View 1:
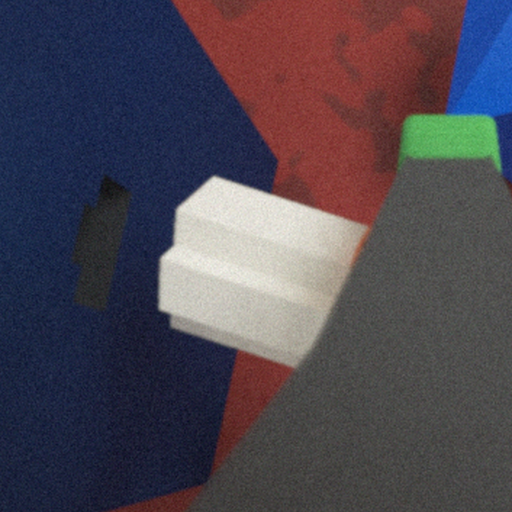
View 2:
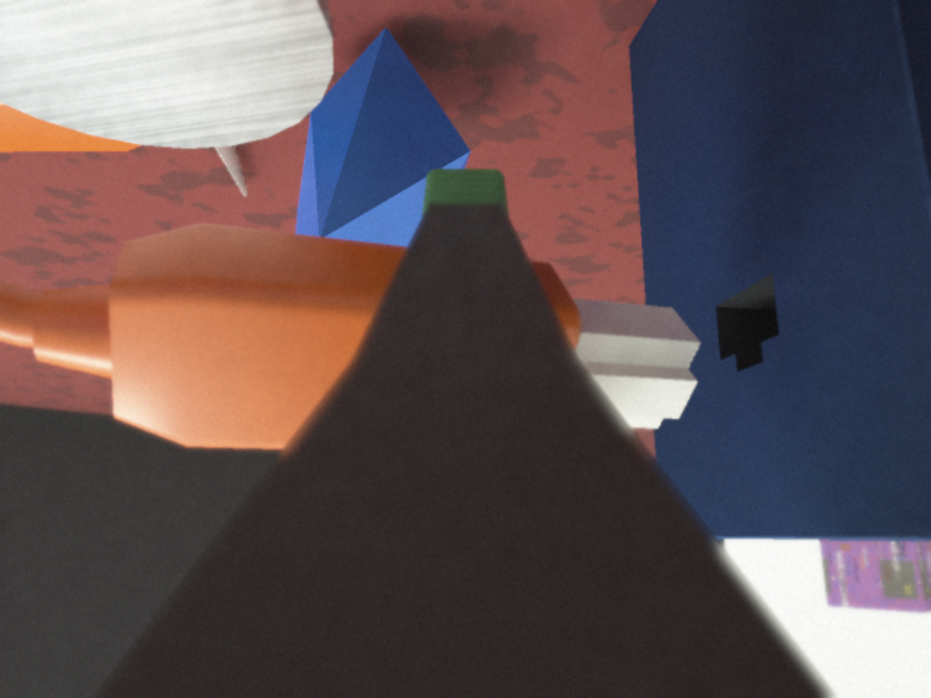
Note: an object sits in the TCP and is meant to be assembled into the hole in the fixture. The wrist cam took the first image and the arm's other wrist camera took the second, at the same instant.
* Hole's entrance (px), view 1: (104, 244)
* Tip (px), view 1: (189, 251)
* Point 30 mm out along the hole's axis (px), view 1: (421, 304)
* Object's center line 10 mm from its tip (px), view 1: (300, 287)
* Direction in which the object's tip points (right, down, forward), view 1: [-0.95, -0.31, 0.04]
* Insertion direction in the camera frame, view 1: [-0.98, -0.19, 0.02]
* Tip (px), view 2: (667, 368)
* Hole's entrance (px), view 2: (744, 319)
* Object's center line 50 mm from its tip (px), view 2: (179, 334)
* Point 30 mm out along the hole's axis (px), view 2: (488, 304)
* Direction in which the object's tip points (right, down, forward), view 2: [0.95, 0.07, 0.30]
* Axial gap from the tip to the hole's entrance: 10.0 mm
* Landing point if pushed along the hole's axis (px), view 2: (750, 372)
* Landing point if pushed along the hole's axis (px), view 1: (75, 230)

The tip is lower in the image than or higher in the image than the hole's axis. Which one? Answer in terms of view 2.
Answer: Lower

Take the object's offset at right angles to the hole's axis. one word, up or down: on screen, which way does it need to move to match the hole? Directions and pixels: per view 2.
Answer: up

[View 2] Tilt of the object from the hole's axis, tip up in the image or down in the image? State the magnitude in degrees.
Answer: Down, 1 degree

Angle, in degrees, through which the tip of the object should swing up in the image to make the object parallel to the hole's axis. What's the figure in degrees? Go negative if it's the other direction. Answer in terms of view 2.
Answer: 1

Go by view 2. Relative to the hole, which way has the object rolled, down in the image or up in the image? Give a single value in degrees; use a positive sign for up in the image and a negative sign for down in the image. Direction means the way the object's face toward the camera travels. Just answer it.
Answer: 41

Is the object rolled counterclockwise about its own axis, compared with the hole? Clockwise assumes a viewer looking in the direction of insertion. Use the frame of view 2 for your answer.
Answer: Yes

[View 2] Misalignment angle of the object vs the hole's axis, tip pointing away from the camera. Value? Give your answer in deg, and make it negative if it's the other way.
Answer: 7

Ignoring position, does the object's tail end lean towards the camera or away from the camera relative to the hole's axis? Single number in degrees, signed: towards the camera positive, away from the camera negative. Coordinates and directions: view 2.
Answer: 7

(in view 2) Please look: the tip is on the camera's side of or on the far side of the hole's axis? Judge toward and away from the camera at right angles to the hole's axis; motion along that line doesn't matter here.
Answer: Camera's side

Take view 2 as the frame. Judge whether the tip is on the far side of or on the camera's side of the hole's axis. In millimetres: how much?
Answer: Camera's side, 1.7 mm

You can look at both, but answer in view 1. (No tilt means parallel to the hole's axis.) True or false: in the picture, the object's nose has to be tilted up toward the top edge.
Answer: False

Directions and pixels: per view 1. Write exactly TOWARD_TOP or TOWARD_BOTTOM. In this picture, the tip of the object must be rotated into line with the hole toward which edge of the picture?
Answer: TOWARD_BOTTOM
